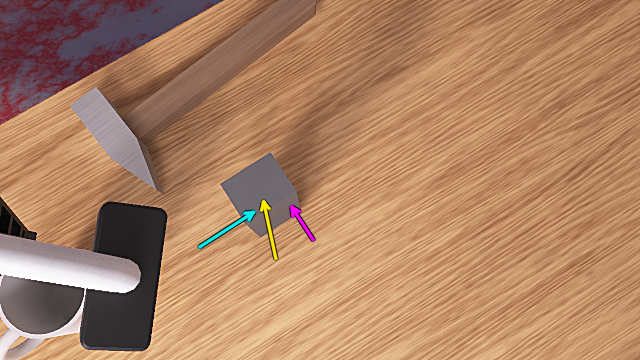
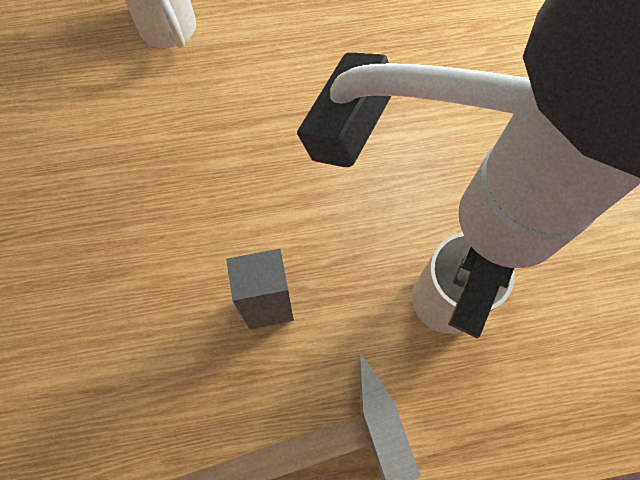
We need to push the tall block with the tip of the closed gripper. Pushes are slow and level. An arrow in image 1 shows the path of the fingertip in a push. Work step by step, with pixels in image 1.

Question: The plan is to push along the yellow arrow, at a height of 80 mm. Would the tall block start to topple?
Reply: Center of mass: (265, 199)
Path: (275, 258) to (263, 201)
The push is 80 mm up, and the edge of the base is 19 mm past the center of mass.
Tipping takes table friction over about 0.2, and most tables have more.
Answer: Yes.
